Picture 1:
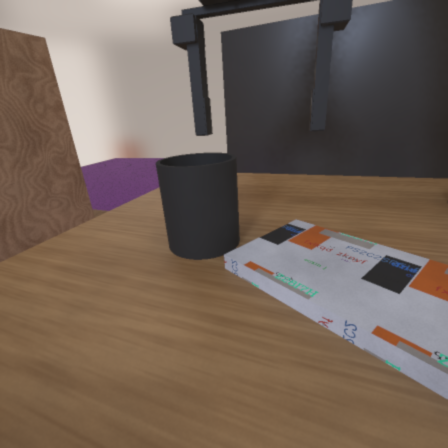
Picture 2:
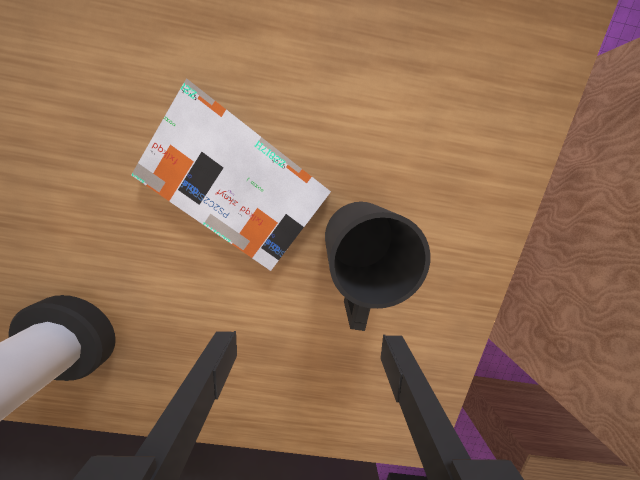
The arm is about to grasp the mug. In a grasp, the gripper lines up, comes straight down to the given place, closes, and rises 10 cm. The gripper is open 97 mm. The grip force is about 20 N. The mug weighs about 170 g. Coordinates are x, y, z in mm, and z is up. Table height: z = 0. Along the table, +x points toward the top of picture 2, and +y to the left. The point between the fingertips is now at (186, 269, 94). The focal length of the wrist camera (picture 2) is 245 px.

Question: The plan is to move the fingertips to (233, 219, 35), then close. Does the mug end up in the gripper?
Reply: Yes.
